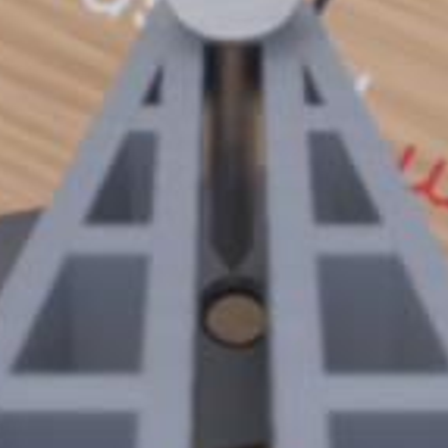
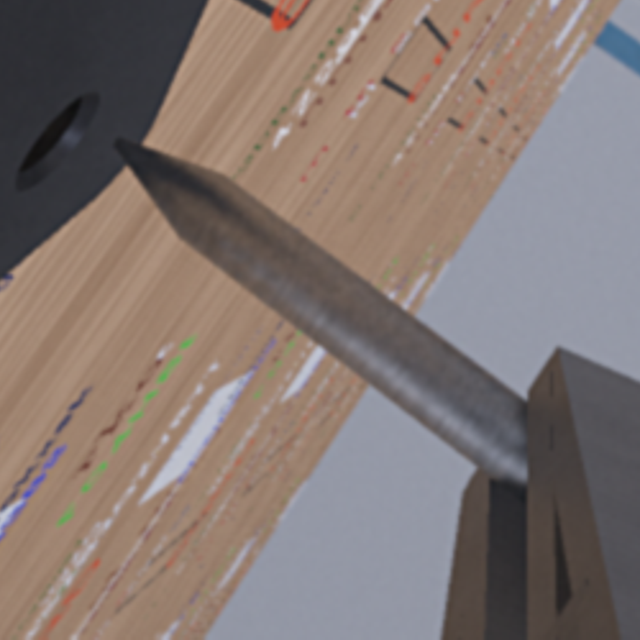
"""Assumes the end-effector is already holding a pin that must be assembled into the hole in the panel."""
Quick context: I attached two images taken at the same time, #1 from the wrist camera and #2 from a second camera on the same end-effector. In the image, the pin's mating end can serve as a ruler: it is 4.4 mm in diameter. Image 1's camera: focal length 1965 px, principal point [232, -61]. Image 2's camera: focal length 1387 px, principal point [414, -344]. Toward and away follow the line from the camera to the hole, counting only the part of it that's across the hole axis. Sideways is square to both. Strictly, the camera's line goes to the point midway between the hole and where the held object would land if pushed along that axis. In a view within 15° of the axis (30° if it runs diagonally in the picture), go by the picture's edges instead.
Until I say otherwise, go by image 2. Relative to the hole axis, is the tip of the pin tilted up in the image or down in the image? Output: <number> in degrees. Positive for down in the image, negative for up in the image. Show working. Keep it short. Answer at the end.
Tip at [116, 141]
20 mm back along its center line: [387, 346]
If it were straight, that would be at [379, 359]
The difference has a component of 15.1 px up in the image
At about 19.0 px/mm, that's 15.1 / 19.0 = 0.8 mm
Its tail end leans asin(0.8 / 20) = 2° that way, so its tip points down in the image
Answer: +2

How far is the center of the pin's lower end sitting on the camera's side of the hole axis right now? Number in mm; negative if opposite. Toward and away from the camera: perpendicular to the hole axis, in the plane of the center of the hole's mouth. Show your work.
Image 2: tip at [116, 141], hole at [58, 140]
Image 1: tip at [232, 269], hole at [236, 310]
Let g be the gap along the axis, d the offset away from image 2's camera, and s the offset downward in image 2
s ≈ -2.0 mm
In image 2 it looks 2.7 mm out along the axis: 0.96 g + 0.29 d = 2.7
In image 1 it looks 3.6 mm out along the axis: 0.4 g + 0.74 d - 0.55 s = 3.6
Solving: g = 2.1 mm, d = 2.2 mm
Answer: -2.2

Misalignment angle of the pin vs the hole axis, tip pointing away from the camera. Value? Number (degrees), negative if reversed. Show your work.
If it were straight, the pin would be seen about 75° from end-on
It's seen about 78° from end-on
Its tail end leans 78 - 75 = 3° farther from the camera, so its tip points closer to the camera
Answer: -3

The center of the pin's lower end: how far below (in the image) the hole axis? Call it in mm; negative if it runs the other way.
-2.0

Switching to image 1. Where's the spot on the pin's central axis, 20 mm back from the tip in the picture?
[232, 150]

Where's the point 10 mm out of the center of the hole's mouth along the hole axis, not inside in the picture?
[236, 262]

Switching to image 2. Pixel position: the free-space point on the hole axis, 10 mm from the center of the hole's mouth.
[186, 248]

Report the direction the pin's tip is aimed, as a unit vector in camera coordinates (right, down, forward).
[-0.83, -0.51, 0.23]

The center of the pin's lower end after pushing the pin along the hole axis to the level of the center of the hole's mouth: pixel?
[89, 118]

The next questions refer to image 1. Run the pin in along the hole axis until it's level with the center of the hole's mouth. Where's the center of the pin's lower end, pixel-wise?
[232, 280]
